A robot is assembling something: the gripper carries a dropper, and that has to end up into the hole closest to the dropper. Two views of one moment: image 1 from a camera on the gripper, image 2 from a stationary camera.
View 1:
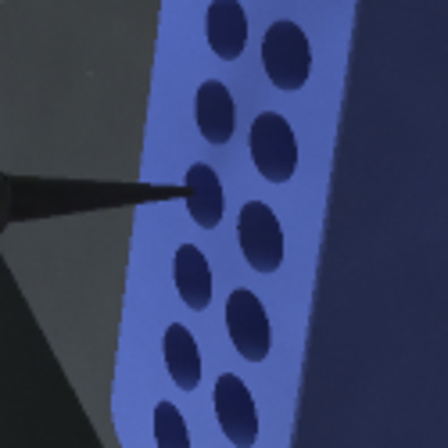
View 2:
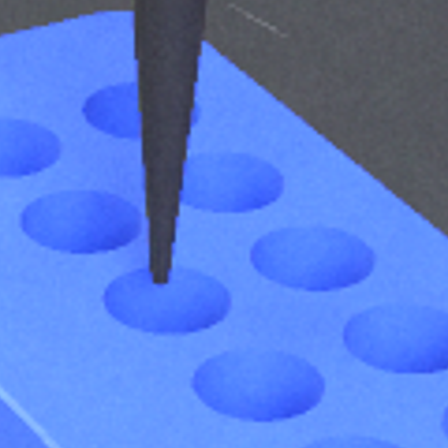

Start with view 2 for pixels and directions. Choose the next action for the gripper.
It's lined up and straight, so push it straight in.
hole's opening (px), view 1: (203, 195)
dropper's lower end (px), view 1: (193, 191)
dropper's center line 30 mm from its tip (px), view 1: (29, 198)
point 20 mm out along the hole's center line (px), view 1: (95, 199)
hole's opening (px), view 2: (167, 299)
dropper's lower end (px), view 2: (160, 280)
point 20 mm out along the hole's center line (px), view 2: (174, 89)
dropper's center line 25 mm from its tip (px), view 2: (169, 14)
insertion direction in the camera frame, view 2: [-0.03, 0.87, 0.49]
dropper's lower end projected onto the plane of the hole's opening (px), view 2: (159, 297)
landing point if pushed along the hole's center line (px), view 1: (202, 190)
